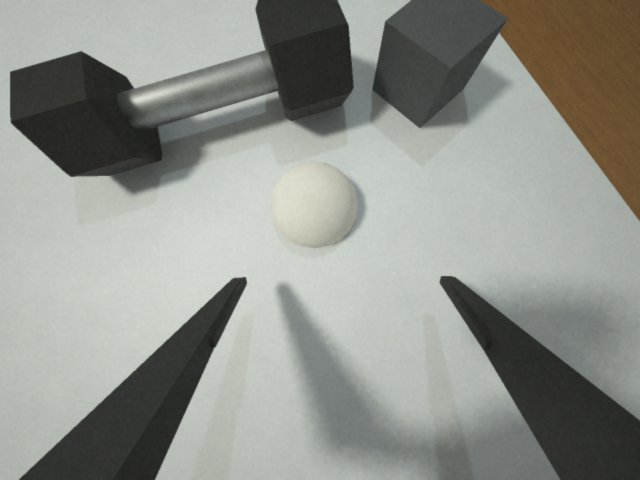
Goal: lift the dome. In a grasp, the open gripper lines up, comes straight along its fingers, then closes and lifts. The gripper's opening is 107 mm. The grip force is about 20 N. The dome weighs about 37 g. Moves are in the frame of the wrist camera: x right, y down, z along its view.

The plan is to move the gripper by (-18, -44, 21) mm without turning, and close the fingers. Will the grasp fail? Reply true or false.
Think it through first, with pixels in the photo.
Open fingertips: (229, 206) and (395, 203)
Their height above the table: 19 mm
Way in: clear.
The fingers overlap it by 12 mm from their tips.
They meet a corner or a slope.
That's too steep for friction to hold.
Answer: true
